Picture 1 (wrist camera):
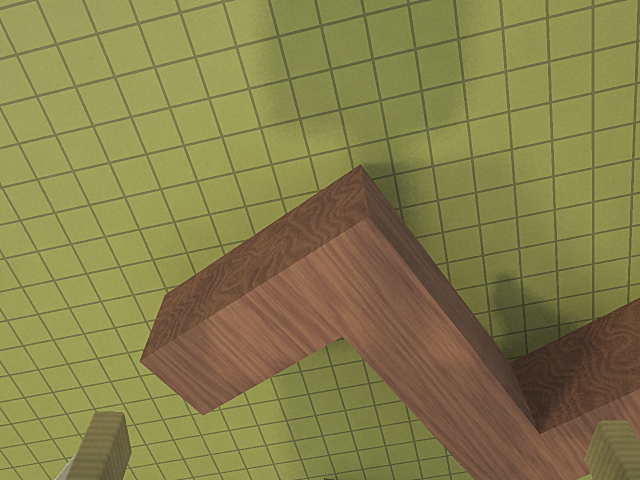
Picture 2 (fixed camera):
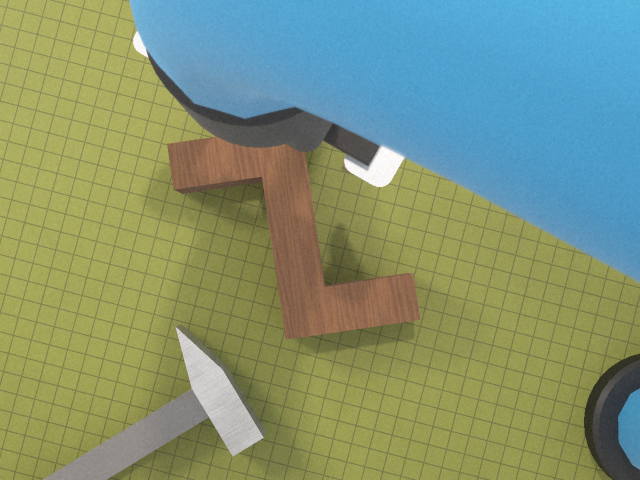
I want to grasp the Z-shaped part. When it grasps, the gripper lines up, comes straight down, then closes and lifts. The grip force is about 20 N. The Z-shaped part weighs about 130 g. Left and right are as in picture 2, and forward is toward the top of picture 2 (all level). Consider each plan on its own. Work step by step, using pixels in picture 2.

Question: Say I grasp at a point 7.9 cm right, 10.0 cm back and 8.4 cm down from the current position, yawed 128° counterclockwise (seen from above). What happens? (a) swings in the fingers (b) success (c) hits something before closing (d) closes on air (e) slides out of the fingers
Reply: Open fingertips: (400, 237) and (419, 367)
Their height above the table: 0.9 cm
Way in: clear.
The fingers overlap it by 2.5 cm from their tips.
Width at the pads: 2.7 cm
Once gripped, the pads press on it head-on.
Weight: about 130 g
Center of mass: (294, 232), 8.2 cm horizontally from the middle of where it's gripped
The pads can hold that.
Answer: b

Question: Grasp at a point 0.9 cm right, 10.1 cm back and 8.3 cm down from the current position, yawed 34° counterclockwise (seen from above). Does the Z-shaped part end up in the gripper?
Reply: Open fingertips: (234, 309) and (364, 299)
Their height above the table: 1.0 cm
Way in: a finger hits the Z-shaped part at (375, 308).
Answer: No

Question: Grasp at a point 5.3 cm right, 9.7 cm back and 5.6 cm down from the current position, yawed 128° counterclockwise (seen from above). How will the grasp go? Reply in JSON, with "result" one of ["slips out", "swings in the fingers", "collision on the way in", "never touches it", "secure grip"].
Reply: Open fingertips: (362, 232) and (382, 368)
Their height above the table: 3.7 cm
Way in: clear.
Between the pads: nothing. They close 0.4 cm short of it.
Answer: {"result": "never touches it"}

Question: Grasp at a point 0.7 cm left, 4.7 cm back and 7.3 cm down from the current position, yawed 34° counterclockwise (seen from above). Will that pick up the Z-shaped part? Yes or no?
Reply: Open fingertips: (206, 223) and (338, 212)
Their height above the table: 2.0 cm
Way in: clear.
The fingers overlap it by 1.4 cm from their tips.
Width at the pads: 2.8 cm
Once gripped, the pads press on it about 5° from head-on.
Weight: about 130 g
Center of mass: (294, 232), 1.0 cm horizontally from the middle of where it's gripped
The pads can hold that.
Answer: Yes

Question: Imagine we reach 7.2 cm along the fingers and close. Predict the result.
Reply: Open fingertips: (226, 108) and (341, 174)
Their height above the table: 2.1 cm
Way in: clear.
The fingers overlap it by 1.3 cm from their tips.
They meet a corner or a slope.
That's too steep for friction to hold.
Answer: It slips out as the fingers close.

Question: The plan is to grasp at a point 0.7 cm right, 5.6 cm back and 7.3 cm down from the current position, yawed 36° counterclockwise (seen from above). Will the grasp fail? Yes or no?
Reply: Open fingertips: (228, 239) and (360, 225)
Their height above the table: 2.0 cm
Way in: clear.
The fingers overlap it by 1.4 cm from their tips.
Width at the pads: 2.7 cm
Once gripped, the pads press on it head-on.
Weight: about 130 g
Center of mass: (294, 232), 0.1 cm horizontally from the middle of where it's gripped
The pads can hold that.
Answer: No
